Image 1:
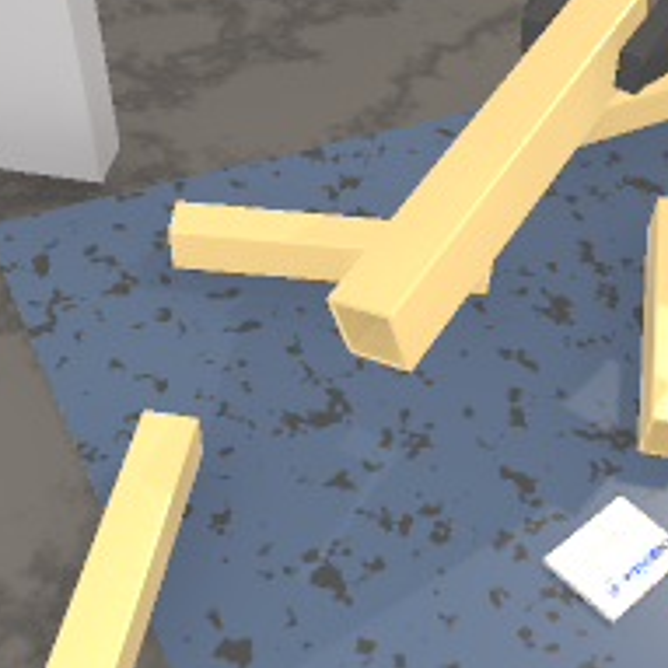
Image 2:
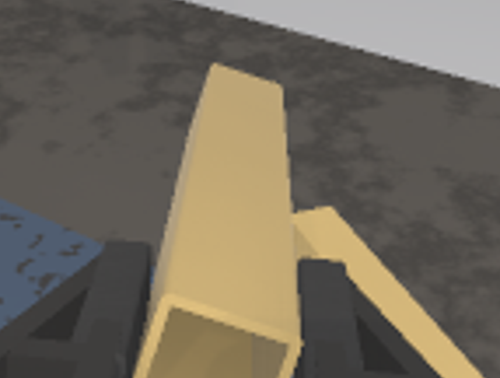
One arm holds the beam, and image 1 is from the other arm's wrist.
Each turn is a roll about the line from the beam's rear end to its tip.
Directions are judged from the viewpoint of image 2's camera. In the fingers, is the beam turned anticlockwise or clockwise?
clockwise
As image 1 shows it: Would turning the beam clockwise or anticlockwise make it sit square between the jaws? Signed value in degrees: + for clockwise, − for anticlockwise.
13.6
